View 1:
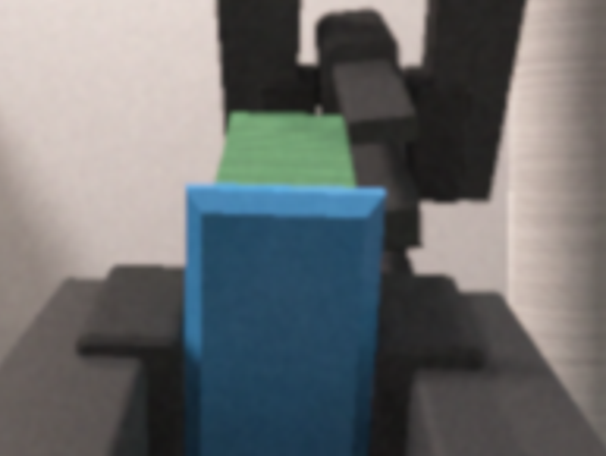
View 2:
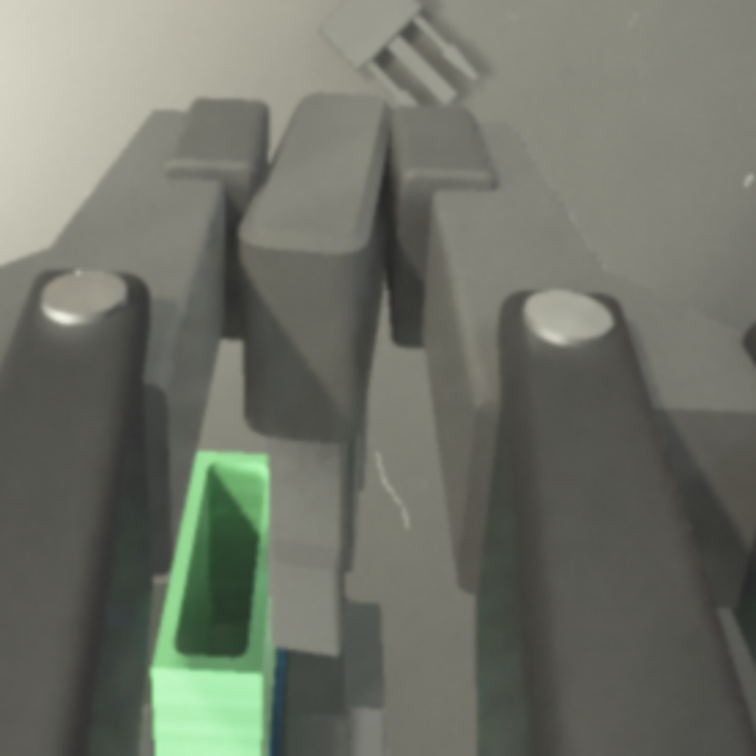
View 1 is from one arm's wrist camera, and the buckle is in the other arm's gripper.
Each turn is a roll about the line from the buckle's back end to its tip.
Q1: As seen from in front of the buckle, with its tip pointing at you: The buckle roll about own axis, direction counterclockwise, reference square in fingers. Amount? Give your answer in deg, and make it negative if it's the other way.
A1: 7

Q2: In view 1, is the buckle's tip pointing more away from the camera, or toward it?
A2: toward

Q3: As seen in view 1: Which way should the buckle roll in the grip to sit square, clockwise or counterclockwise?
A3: clockwise

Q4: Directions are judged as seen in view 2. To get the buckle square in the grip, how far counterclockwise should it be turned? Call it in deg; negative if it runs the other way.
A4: 7
